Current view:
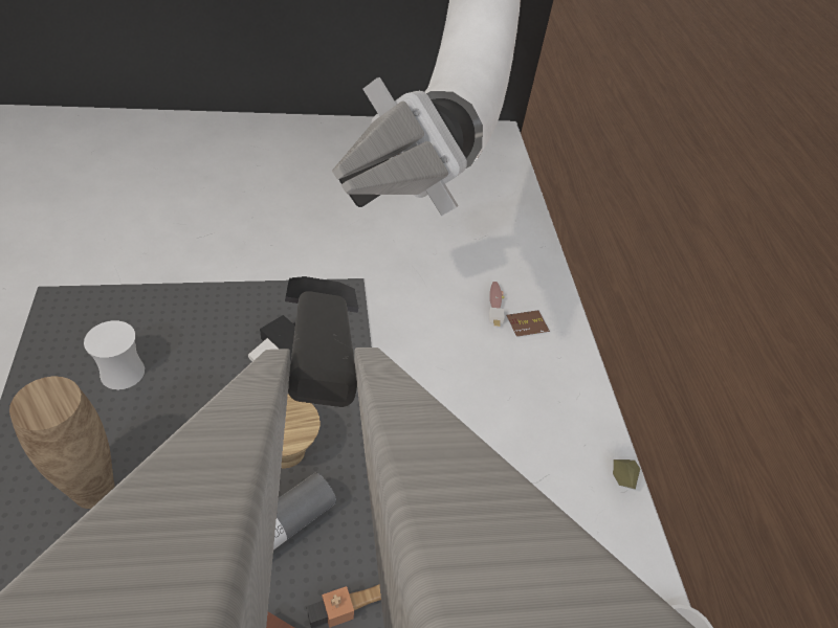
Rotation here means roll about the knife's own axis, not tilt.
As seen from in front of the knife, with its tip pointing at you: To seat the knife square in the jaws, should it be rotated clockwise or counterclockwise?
Clockwise
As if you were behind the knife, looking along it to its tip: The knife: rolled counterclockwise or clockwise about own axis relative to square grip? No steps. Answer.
Clockwise
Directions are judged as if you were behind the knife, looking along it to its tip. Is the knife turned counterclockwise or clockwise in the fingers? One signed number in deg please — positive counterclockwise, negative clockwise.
-10
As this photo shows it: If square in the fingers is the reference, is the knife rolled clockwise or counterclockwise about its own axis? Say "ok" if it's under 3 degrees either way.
Clockwise
